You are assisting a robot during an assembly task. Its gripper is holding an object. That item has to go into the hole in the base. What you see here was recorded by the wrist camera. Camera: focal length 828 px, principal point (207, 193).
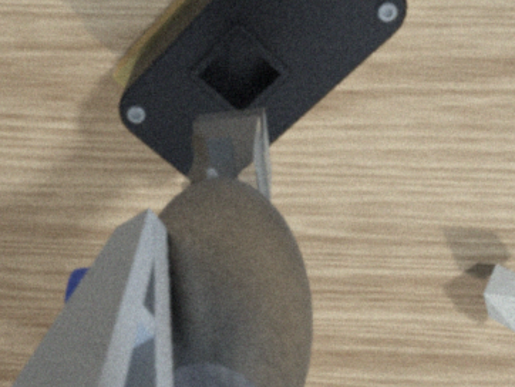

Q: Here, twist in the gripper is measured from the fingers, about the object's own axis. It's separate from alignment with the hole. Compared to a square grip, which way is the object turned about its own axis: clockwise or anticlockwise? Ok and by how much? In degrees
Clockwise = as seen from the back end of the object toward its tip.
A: Clockwise, 25.1 degrees
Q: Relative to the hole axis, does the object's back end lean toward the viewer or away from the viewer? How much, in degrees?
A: Toward, 0.8 degrees
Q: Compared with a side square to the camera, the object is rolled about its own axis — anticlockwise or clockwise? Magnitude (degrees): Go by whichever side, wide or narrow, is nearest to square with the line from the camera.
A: Anticlockwise, 12.1 degrees
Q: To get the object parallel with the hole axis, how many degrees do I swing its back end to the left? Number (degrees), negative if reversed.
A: 0.7
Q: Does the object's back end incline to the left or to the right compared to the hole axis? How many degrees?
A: Right, 0.7 degrees
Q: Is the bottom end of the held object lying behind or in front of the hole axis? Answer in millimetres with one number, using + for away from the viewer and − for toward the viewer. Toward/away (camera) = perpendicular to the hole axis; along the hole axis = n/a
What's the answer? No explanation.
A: 2.1
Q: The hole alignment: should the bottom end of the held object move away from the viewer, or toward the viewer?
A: Toward
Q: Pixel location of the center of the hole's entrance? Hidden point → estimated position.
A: (239, 75)
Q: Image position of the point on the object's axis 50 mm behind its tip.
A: (222, 291)
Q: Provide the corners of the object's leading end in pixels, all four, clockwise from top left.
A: (199, 115), (262, 107), (270, 164), (208, 170)
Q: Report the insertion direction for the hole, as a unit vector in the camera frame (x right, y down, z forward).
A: [0.08, -0.52, 0.85]
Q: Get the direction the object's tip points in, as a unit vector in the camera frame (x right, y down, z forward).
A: [0.07, -0.51, 0.86]
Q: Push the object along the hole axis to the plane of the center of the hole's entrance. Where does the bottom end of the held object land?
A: (241, 84)
